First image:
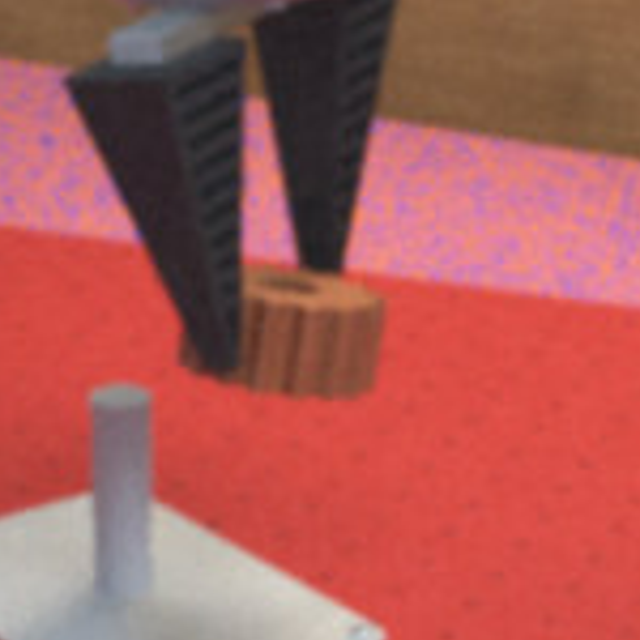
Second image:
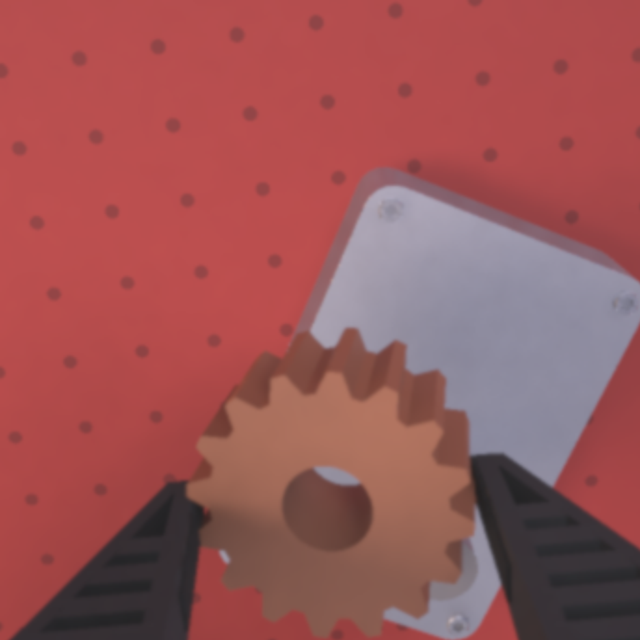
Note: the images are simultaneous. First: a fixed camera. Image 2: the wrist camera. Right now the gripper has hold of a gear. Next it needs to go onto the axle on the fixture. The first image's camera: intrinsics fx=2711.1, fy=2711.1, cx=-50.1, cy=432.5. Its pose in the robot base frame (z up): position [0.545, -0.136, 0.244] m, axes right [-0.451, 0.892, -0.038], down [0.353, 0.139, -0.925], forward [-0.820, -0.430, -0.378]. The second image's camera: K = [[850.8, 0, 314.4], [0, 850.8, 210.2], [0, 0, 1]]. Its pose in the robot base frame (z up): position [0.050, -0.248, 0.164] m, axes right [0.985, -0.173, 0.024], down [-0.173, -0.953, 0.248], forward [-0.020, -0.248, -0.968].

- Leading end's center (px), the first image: (274, 374)
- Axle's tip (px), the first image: (120, 395)
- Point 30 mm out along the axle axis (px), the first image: (118, 260)
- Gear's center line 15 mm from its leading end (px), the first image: (285, 304)
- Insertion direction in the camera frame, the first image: [0.04, 0.93, 0.38]
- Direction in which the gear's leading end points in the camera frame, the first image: [-0.12, 0.96, 0.26]
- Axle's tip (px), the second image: (442, 570)
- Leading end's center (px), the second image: (345, 447)
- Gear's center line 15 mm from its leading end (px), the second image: (331, 495)
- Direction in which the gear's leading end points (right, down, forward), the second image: [0.17, -0.19, 0.97]
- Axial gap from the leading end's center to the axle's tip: 4 mm
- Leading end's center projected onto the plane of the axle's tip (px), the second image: (343, 434)
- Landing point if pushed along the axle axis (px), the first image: (274, 393)

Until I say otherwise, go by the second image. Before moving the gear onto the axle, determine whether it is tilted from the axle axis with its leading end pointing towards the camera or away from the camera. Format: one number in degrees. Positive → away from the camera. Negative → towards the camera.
5

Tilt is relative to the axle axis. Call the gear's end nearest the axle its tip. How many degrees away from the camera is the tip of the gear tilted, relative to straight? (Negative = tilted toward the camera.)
5°

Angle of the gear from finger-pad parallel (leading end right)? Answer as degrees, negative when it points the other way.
11

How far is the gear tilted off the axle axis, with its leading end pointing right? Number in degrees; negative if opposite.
10

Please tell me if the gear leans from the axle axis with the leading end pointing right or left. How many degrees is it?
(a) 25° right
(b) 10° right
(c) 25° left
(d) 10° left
b

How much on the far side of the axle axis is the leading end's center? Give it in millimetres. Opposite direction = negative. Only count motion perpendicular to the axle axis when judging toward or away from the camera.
-30

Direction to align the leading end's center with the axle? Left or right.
Right
